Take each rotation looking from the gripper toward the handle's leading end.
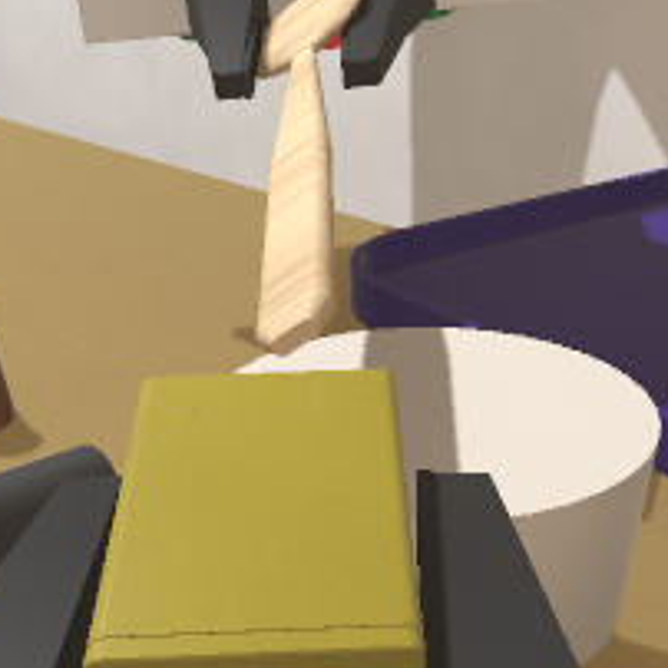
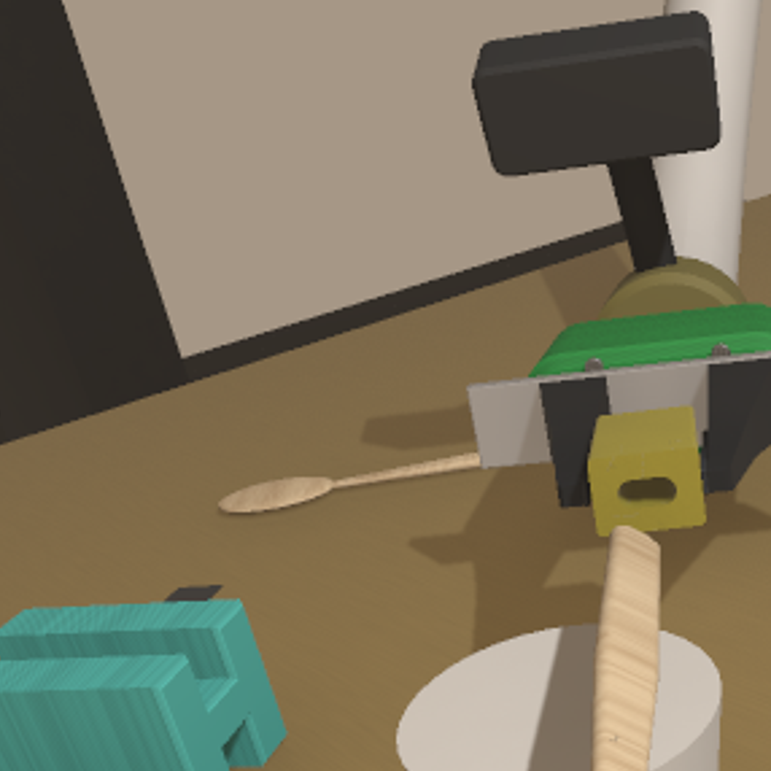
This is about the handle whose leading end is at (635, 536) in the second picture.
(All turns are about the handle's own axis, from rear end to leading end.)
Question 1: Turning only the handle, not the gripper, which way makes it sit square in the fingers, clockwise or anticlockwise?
Anticlockwise

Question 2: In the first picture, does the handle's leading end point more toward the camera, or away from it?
Toward
